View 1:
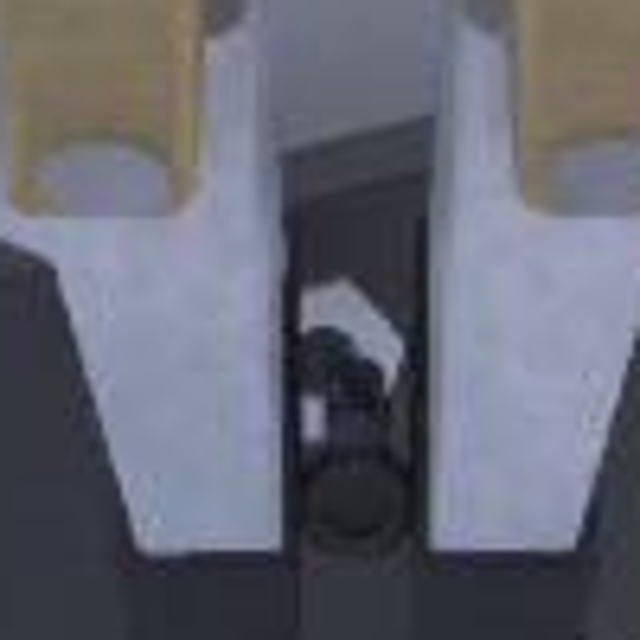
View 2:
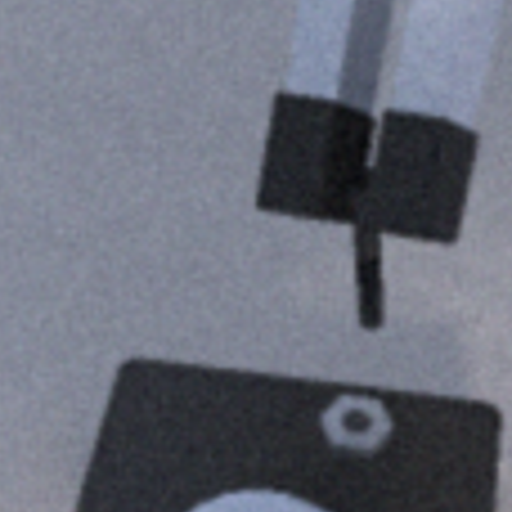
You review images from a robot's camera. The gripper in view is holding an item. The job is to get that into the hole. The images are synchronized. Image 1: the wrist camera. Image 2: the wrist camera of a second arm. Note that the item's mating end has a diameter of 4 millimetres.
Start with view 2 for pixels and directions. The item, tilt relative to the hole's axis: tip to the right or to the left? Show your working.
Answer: Tip at (371,321)
20 mm back along its center line: (365,218)
If it were straight, that would be at (380,222)
The difference has a component of 15.5 px to the left
At about 7.3 px/mm, that's 15.5 / 7.3 = 2.1 mm
Its tail end leans asin(2.1 / 20) = 6° that way, so its tip points to the right
So: Right
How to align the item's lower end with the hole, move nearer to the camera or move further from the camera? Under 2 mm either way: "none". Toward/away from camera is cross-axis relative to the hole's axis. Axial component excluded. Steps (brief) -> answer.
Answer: View 2: tip at (371,321), hole at (356,421)
View 1: tip at (356,384), hole at (324,363)
Let g be the gap along the axis, d the offset away from view 2's camera, and s the offset to the right in view 2
s ≈ 0.9 mm
In view 2 it looks 15.0 mm out along the axis: 0.62 g + 0.78 d = 15.0
In view 1 it looks 2.0 mm out along the axis: 0.24 g - 0.96 d + 0.12 s = 2.0
Solving: g = 20.3 mm, d = 3.1 mm
So: Nearer
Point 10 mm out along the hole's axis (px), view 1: (339,397)
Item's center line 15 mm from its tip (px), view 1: (356,448)
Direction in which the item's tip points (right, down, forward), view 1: [0.00, -0.44, 0.90]
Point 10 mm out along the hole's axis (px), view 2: (360,381)
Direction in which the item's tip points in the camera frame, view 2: [0.10, 0.62, 0.78]
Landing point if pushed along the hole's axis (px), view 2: (363,406)
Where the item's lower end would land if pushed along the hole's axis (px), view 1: (323,315)
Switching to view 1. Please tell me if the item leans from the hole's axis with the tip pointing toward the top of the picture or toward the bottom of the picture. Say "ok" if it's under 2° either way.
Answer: ok
